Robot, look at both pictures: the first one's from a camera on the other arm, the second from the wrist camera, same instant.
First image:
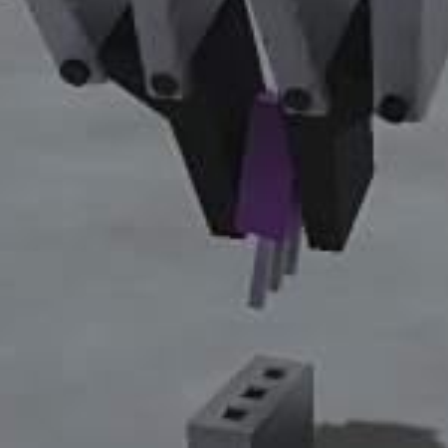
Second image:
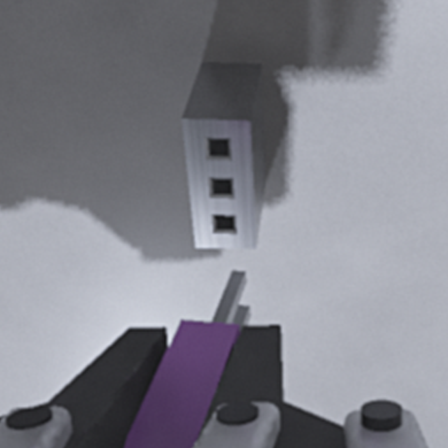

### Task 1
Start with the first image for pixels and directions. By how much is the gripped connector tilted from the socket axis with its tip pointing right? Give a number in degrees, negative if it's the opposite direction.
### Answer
-8
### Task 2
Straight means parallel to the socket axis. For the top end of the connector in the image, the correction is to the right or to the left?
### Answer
left
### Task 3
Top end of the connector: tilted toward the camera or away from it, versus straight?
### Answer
Toward
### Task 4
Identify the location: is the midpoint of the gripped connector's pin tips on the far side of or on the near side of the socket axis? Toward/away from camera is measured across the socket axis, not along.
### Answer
Far side
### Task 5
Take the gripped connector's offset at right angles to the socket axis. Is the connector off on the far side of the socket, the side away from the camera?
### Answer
Yes
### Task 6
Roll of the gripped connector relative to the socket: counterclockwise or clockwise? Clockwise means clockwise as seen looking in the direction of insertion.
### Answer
Counterclockwise
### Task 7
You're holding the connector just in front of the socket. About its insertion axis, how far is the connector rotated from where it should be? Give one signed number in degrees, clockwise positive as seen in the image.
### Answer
-3°
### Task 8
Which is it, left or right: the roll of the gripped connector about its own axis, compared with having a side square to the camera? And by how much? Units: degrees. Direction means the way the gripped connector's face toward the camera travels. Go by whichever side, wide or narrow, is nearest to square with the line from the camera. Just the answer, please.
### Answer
Left, 17°
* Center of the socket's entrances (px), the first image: (253, 392)
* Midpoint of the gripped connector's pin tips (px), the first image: (273, 288)
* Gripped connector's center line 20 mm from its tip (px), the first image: (288, 188)
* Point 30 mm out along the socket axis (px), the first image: (252, 230)
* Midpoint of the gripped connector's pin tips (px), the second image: (244, 309)
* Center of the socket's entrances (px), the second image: (221, 188)
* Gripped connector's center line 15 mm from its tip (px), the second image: (220, 374)
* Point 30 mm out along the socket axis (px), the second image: (193, 308)
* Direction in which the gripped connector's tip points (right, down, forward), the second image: [0.12, -0.59, 0.80]
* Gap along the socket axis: 11.6 mm
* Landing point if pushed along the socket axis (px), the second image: (250, 267)
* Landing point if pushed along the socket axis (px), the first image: (273, 345)
